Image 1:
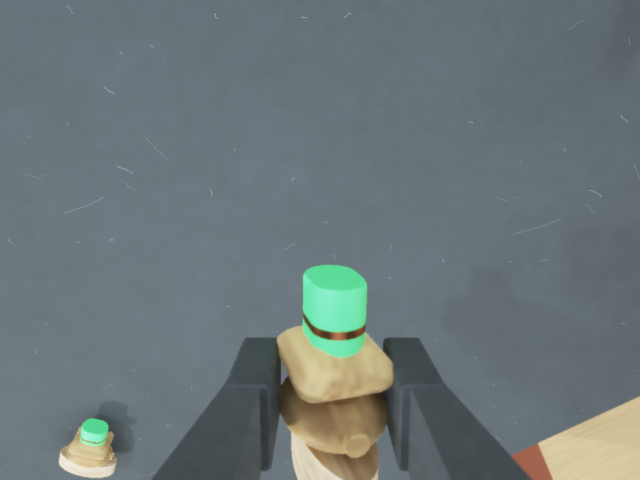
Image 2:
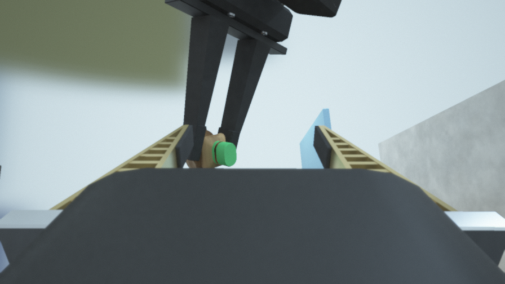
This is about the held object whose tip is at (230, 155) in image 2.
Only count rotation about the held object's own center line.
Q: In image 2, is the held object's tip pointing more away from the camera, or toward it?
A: toward
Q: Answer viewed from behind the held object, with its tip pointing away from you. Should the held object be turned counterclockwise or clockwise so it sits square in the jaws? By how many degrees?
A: counterclockwise, 17 degrees
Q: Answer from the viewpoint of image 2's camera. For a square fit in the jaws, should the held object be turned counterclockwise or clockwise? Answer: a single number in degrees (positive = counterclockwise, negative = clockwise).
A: -17
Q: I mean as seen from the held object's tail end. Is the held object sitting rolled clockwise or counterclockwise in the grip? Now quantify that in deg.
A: clockwise, 17 degrees
